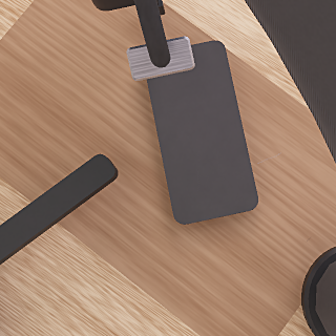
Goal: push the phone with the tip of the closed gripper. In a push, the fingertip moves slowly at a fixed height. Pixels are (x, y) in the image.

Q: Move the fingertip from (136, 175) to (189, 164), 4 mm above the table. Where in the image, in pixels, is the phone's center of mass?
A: (200, 131)

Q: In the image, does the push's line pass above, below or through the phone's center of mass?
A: Below it

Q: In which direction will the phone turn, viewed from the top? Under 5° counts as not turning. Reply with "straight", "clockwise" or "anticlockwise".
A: anticlockwise
